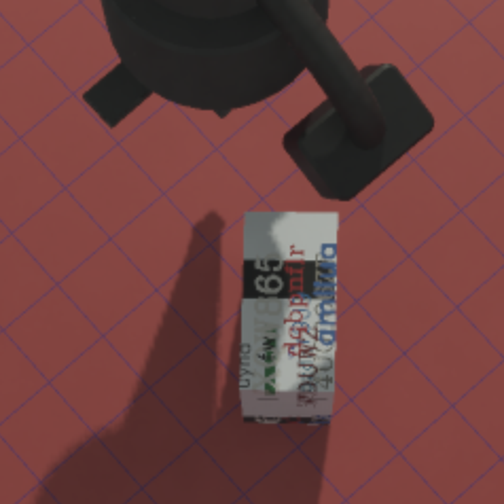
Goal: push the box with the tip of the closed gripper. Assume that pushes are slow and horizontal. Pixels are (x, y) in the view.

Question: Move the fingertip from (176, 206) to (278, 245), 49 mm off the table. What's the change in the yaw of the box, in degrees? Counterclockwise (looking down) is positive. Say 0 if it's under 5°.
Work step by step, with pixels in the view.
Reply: In the view, it goes mostly right.
The center of mass is at (288, 321). Projected to the push's height, it's at (288, 316).
The push's line passes above the center of mass.
Pushing right, above the center of mass, turns it clockwise.
Answer: -17
